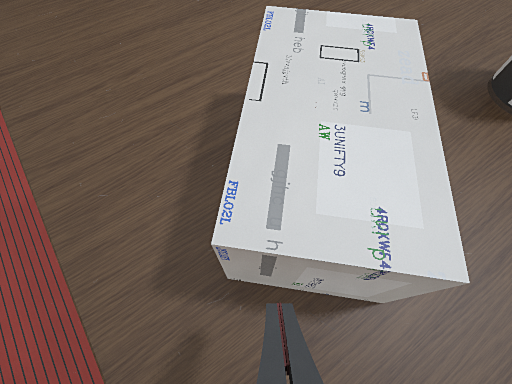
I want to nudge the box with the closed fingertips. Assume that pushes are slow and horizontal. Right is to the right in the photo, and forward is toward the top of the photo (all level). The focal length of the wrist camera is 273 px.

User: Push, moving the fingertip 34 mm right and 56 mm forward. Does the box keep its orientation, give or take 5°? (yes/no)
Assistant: no

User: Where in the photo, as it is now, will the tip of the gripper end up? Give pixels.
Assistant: [344, 184]

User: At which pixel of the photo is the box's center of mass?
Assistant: [322, 149]

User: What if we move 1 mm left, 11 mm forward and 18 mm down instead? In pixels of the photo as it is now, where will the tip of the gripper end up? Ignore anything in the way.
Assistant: [273, 284]
